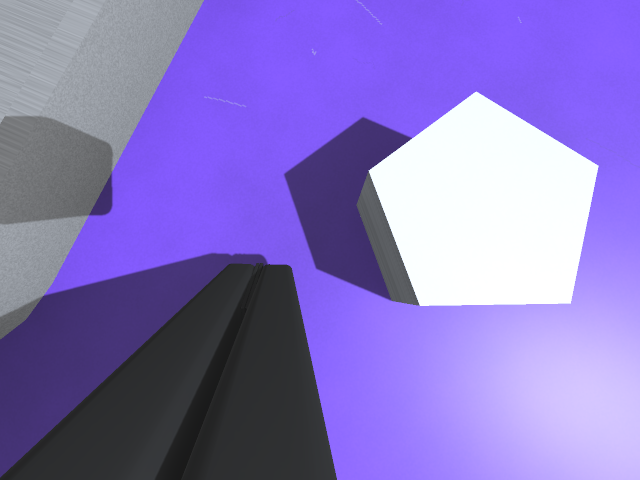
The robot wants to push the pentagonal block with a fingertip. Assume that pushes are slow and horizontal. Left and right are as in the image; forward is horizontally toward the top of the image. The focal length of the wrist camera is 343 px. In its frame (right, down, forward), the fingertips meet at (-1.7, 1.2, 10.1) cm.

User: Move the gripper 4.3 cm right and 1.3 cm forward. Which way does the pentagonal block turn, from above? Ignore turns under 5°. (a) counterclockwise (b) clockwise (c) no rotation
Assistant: c

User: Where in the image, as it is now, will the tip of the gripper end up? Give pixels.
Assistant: (405, 236)

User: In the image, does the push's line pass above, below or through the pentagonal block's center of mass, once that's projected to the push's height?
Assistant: Through it

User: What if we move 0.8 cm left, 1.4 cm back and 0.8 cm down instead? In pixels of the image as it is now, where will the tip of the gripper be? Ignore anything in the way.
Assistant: (238, 324)

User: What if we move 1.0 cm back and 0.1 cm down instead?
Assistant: (261, 313)

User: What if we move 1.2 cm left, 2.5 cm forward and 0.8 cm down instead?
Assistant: (231, 202)

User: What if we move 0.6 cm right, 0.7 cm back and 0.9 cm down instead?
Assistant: (285, 304)
